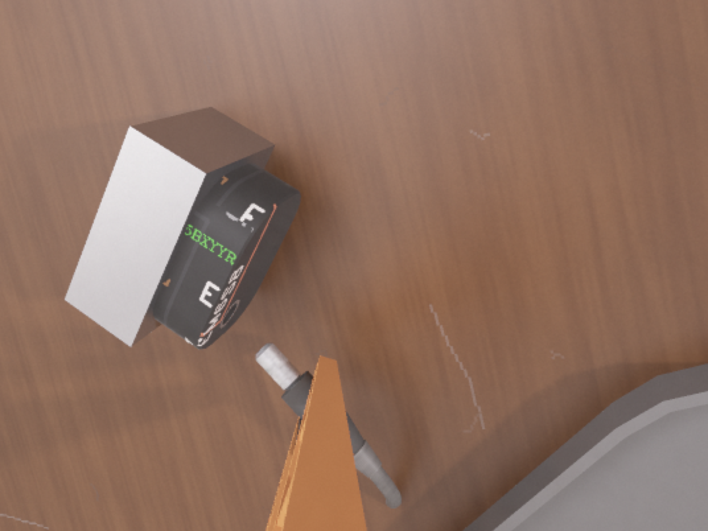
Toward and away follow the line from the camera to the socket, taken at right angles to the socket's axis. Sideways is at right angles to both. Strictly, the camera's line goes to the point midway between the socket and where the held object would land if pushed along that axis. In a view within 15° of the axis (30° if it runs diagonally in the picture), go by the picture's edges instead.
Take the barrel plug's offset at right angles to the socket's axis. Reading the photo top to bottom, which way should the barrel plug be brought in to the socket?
Toward the top

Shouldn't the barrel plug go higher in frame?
Yes

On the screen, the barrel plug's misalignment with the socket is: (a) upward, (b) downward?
(b) downward

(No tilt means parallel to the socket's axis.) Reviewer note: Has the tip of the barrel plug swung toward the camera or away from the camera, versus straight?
The tip has swung 8.9° toward the camera.

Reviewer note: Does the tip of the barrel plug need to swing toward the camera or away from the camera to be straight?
The tip needs to swing 8.9° away from the camera.

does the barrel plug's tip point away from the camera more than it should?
no

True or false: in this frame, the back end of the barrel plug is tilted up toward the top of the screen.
False
